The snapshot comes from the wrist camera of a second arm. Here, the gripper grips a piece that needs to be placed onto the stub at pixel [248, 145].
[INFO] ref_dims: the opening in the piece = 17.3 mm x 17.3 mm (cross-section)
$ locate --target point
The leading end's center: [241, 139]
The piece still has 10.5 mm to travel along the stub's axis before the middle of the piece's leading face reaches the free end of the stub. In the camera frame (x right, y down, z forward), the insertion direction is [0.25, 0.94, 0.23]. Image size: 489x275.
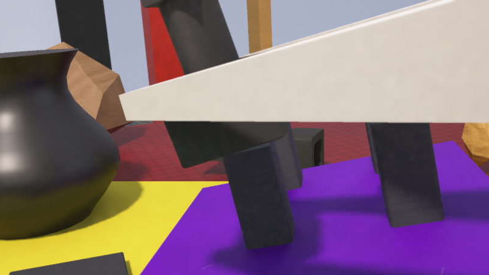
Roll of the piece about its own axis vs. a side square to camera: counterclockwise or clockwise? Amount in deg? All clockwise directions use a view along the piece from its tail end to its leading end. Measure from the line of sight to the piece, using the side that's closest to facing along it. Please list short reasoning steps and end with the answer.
Across its leading end, its midline runs from [194, 154] to [290, 123]
Square to the camera, that would run from [192, 157] to [289, 121]
So it's rolled about 14° clockwise
So: 14° clockwise
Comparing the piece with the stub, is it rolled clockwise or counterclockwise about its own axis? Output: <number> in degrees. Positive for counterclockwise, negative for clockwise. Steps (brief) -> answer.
Across its leading end, its midline runs from [194, 154] to [290, 123]
Matched to the stub, that would run from [194, 154] to [290, 123]
So it's rolled about 0°
So: 0
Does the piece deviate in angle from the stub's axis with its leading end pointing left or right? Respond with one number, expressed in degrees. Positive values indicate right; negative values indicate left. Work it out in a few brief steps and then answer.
Leading end at [241, 139]
30 mm back along its center line: [199, 28]
If it were straight, that would be at [211, 24]
The difference has a component of 12.8 px left
At about 4.05 px/mm, that's 12.8 / 4.05 = 3.2 mm
Its tail end leans asin(3.2 / 30) = 6° that way, so its leading end points right
So: 6
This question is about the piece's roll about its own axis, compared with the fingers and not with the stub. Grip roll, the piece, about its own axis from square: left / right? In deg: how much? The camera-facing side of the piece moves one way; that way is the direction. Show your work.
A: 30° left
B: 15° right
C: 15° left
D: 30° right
Across its leading end, its midline runs from [194, 154] to [290, 123]
Square in the fingers, that would run from [206, 146] to [281, 132]
So it's rolled about 30° right
So: D
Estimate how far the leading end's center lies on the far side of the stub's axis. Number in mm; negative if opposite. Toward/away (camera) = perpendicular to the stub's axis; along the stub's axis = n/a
-40.7
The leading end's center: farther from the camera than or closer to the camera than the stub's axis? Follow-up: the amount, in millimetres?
40.7 mm closer
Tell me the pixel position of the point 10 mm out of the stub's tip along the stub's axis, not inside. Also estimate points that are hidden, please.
[241, 117]
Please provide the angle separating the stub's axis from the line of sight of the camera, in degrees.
78
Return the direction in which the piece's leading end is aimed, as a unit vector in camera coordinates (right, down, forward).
[0.36, 0.91, 0.22]
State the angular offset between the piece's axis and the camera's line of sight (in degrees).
79
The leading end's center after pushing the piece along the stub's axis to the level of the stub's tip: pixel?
[250, 177]
